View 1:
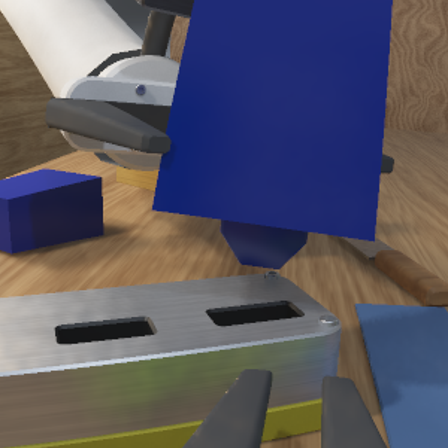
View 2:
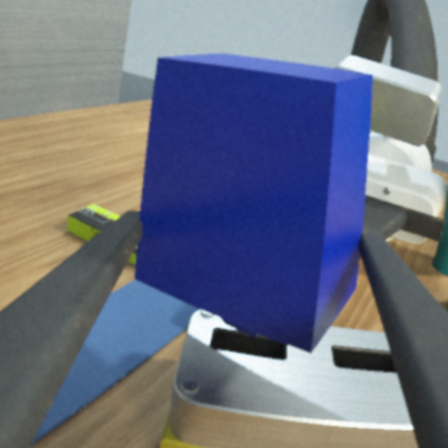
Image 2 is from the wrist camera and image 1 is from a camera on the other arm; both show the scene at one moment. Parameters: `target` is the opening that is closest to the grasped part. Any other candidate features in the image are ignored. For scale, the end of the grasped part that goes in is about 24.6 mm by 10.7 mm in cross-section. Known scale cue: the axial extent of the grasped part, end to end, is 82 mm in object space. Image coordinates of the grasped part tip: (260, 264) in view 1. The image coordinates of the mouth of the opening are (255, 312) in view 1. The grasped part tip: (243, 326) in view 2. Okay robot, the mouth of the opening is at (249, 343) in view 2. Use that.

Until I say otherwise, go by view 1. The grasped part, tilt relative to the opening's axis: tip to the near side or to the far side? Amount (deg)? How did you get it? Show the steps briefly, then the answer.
If it were straight, the grasped part would be seen about 72° from end-on
It's seen about 74° from end-on
Its rear end leans 74 - 72 = 2° to the far side, so its tip points to the near side
Answer: near side, 2°
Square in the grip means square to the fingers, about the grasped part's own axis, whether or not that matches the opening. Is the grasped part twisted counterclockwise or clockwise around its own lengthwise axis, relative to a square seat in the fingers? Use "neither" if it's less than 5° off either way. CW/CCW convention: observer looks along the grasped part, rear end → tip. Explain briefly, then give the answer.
Across its tip, its midline runs from (240, 262) to (279, 267)
Square in the fingers, that would run from (242, 264) to (278, 264)
So it's rolled about 27° clockwise
Answer: clockwise
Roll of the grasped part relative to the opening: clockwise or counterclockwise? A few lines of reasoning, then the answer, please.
Across its tip, its midline runs from (240, 262) to (279, 267)
Matched to the opening, that would run from (242, 264) to (278, 265)
So it's rolled about 26° clockwise
Answer: clockwise
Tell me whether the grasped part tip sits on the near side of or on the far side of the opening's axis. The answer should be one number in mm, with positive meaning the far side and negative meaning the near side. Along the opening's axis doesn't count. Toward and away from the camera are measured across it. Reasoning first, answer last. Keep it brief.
View 1: tip at (260, 264), opening at (255, 312)
View 2: tip at (243, 326), opening at (249, 343)
Let g be the gap along the axis, d the offset away from view 1's camera, and s the offset to the right in view 1
s ≈ 0.9 mm
In view 1 it looks 14.0 mm out along the axis: 0.92 g + 0.39 d = 14.0
In view 2 it looks 4.9 mm out along the axis: 0.78 g - 0.6 d + 0.18 s = 4.9
Solving: g = 12.0 mm, d = 7.7 mm
Answer: +7.7
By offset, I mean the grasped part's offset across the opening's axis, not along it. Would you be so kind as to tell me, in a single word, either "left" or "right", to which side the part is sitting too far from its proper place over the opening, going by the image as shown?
right
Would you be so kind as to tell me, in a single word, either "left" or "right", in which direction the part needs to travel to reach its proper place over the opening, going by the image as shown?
left
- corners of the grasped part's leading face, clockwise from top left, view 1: (241, 259), (280, 265), (279, 269), (240, 264)
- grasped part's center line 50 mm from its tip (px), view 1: (283, 92)
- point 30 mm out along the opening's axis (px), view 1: (259, 210)
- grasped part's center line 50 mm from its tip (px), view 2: (257, 180)
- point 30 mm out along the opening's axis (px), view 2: (266, 271)
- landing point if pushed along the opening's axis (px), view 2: (237, 354)
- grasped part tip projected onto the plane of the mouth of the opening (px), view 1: (258, 303)
